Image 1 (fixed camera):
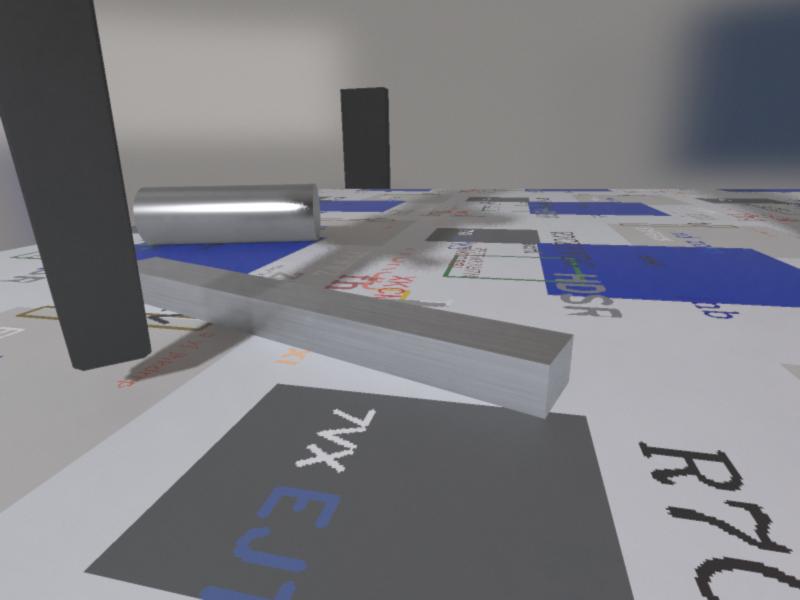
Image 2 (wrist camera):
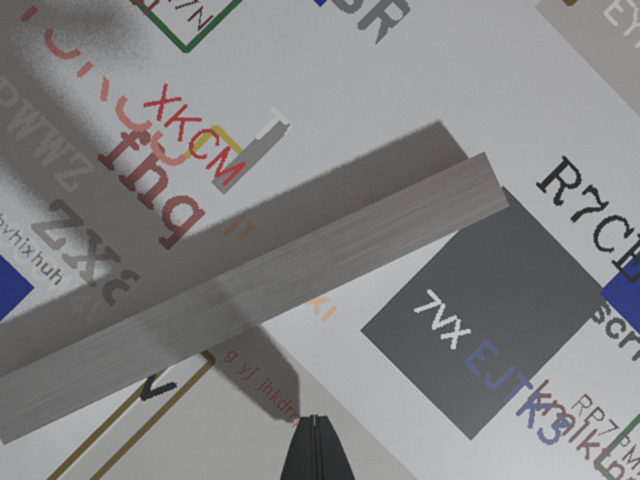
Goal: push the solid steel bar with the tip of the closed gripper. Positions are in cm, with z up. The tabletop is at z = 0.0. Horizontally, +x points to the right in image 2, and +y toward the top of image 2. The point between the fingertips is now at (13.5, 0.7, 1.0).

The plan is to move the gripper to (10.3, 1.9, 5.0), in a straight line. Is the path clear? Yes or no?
Yes
